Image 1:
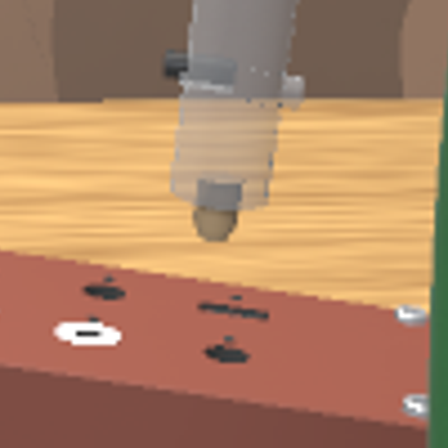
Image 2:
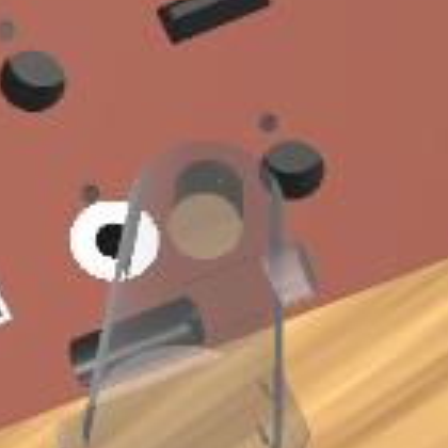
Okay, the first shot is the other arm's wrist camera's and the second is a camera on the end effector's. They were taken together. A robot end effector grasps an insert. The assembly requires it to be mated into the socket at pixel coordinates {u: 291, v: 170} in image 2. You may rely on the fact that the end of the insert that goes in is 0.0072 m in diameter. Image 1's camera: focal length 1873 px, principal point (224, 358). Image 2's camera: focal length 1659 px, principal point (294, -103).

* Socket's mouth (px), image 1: (226, 354)
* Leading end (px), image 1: (212, 237)
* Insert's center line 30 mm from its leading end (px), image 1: (238, 55)
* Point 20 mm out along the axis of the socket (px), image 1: (243, 235)
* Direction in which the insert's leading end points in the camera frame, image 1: [-0.14, 0.93, 0.35]
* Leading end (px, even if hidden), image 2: (209, 179)
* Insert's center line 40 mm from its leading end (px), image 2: (185, 404)
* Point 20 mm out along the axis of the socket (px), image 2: (291, 258)
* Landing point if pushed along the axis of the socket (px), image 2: (216, 115)
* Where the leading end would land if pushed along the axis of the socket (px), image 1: (199, 330)
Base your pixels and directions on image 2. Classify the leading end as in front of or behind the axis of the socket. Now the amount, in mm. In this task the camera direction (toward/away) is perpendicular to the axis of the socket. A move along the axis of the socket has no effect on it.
In front, 6.4 mm
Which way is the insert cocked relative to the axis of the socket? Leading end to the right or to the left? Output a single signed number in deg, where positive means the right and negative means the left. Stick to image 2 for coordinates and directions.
0
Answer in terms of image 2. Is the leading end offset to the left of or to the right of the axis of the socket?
Left
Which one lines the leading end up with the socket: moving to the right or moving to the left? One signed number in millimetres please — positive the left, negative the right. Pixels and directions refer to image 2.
-8.8
